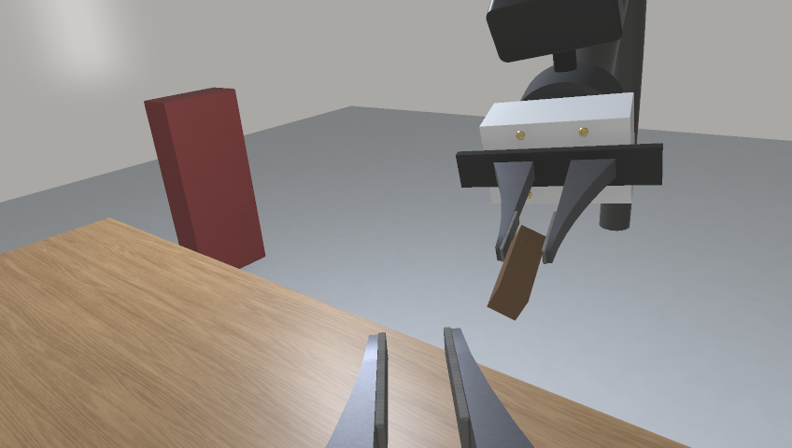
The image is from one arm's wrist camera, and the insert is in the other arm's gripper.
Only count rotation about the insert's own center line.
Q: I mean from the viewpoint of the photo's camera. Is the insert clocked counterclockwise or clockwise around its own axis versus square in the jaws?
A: clockwise

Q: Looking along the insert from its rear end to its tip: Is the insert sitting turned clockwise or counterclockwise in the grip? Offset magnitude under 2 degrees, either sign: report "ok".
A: counterclockwise

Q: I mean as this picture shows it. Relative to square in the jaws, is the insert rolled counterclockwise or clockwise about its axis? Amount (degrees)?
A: clockwise, 31 degrees
